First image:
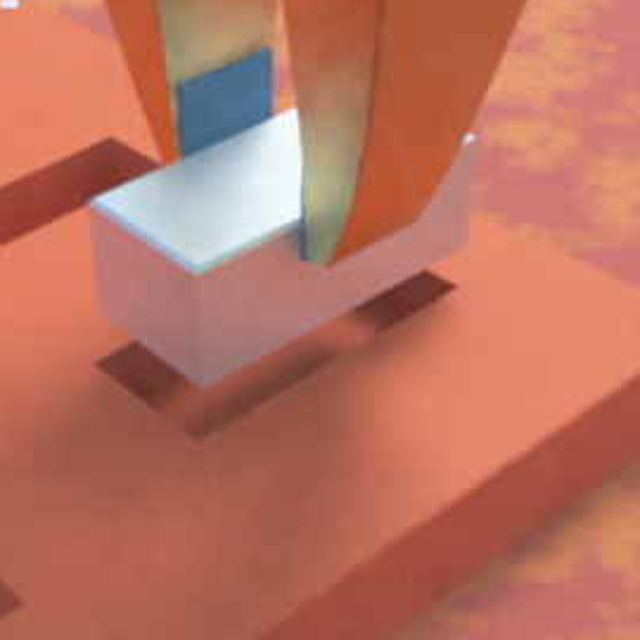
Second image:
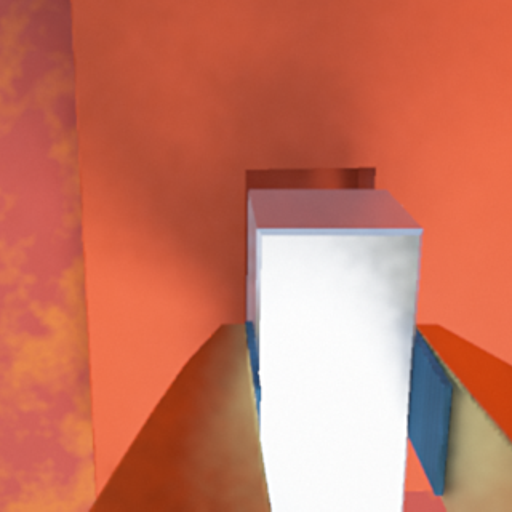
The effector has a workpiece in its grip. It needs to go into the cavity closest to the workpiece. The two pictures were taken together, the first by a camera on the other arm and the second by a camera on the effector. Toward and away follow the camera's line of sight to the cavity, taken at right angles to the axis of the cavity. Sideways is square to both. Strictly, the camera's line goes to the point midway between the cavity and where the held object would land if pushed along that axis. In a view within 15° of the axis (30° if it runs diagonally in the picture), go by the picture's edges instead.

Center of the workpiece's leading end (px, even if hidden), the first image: (284, 282)
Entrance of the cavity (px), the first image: (277, 324)
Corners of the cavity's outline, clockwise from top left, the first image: (92, 363), (344, 226), (459, 286), (197, 441)
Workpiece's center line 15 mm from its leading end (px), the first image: (284, 197)
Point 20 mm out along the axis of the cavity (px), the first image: (271, 214)
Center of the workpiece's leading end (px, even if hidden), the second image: (312, 322)
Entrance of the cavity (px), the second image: (308, 297)
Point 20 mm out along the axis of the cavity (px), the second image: (331, 351)
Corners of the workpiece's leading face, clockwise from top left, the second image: (252, 192), (380, 192), (366, 441), (249, 440)
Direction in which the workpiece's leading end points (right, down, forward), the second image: [0.01, -0.21, 0.98]
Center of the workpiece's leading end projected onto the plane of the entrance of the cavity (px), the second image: (304, 303)
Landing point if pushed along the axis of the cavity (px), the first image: (286, 323)
